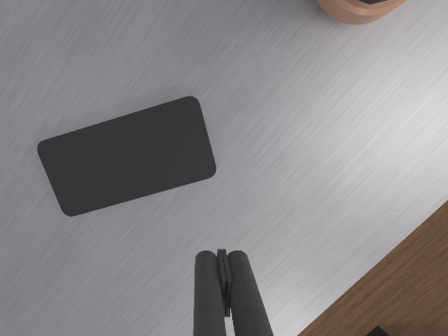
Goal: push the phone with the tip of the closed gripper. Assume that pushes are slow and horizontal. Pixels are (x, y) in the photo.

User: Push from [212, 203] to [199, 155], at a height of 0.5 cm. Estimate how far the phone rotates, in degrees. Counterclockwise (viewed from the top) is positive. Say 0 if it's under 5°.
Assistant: 16
